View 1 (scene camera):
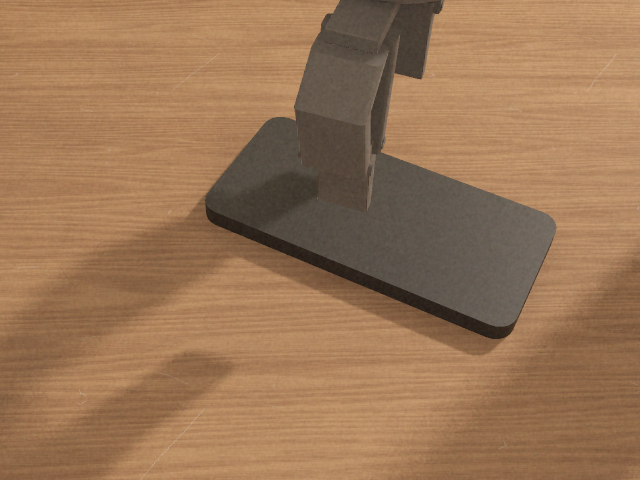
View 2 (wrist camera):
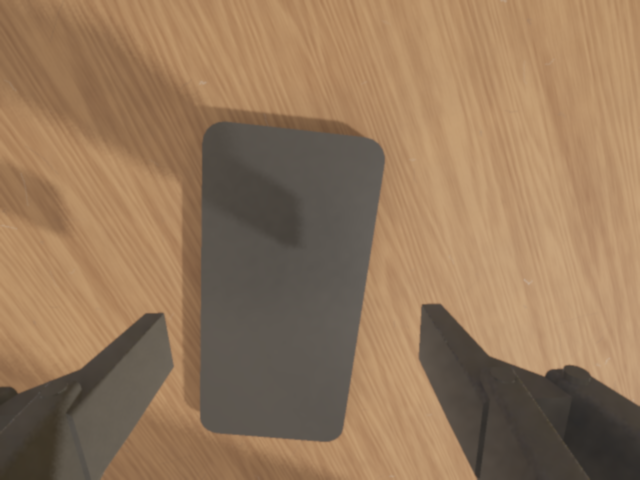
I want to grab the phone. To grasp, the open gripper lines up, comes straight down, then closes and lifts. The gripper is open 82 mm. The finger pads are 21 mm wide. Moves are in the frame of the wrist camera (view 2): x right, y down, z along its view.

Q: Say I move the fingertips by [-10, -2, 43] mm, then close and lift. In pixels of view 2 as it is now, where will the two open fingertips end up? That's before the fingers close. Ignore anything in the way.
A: [191, 307] and [369, 301]

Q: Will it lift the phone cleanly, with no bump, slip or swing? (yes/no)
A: yes

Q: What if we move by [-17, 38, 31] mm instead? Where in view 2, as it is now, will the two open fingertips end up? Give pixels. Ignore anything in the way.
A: [161, 408] and [355, 402]

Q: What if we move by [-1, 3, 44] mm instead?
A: [210, 318] and [389, 312]

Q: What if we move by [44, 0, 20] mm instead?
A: [306, 325] and [518, 318]

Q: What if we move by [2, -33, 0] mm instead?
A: [174, 240] and [425, 231]

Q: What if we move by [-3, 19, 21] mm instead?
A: [185, 372] and [395, 365]

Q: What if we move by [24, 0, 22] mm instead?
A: [255, 323] and [464, 316]
